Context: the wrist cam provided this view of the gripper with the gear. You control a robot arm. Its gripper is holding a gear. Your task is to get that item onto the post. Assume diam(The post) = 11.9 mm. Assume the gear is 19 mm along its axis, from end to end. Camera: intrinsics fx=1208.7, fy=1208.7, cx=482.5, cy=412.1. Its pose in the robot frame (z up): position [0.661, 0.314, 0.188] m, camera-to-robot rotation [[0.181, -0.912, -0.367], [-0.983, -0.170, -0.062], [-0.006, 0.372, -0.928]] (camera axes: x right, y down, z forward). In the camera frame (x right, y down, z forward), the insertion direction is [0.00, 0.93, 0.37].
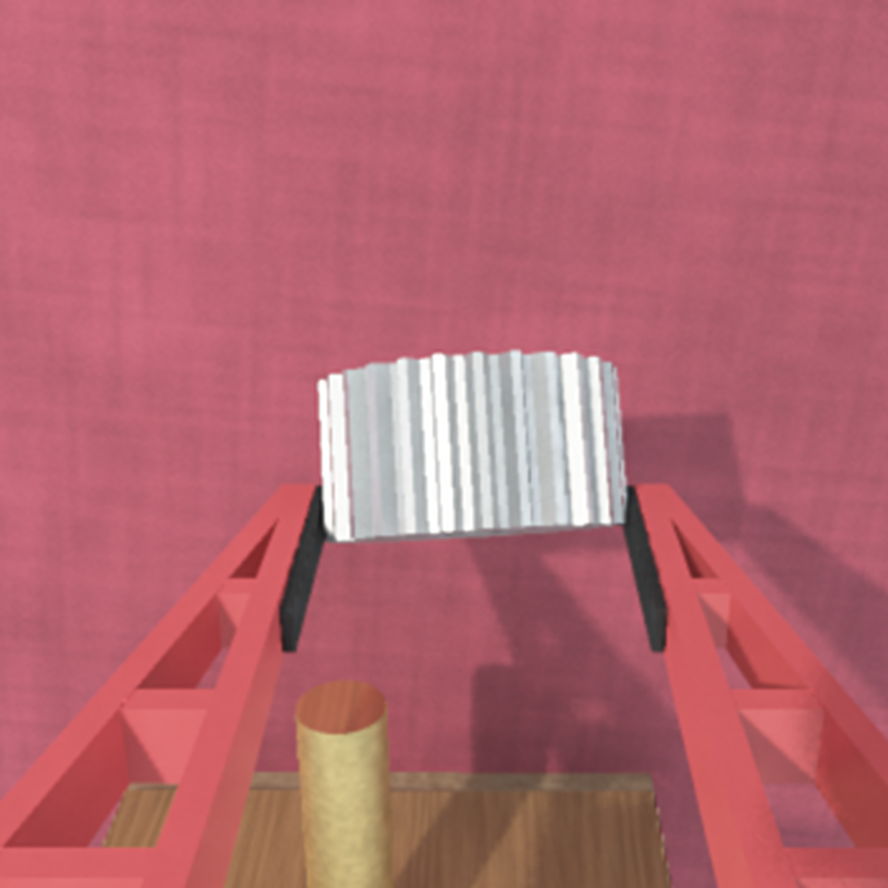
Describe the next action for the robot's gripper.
Swing the gear's back end 29 deg to the near side, pivoting on its leading end. Move the gear 17.6 mm left and 2.6 mm to the far side. Then push it straight on.
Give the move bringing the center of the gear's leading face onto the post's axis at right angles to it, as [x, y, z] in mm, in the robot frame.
[-3.2, 17.5, -1.2]
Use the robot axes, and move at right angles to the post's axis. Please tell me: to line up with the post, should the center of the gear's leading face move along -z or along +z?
-z
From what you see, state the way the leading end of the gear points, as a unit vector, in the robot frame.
[-0.85, -0.22, 0.48]
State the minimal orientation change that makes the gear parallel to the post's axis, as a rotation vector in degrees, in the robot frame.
[5, -29, -4]
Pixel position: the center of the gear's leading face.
(476,533)
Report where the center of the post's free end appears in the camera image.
(341,706)
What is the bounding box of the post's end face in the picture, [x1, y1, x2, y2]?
[295, 680, 386, 734]
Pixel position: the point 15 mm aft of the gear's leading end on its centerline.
(469,411)
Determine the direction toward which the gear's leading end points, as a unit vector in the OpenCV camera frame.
[0.06, 0.99, -0.13]
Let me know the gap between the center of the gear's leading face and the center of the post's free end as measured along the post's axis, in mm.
26.1 mm
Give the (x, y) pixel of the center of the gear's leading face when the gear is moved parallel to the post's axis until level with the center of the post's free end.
(477,712)
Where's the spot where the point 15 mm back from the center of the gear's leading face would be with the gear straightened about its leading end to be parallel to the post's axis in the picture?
(476,419)
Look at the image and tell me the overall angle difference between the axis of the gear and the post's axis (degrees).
29 deg
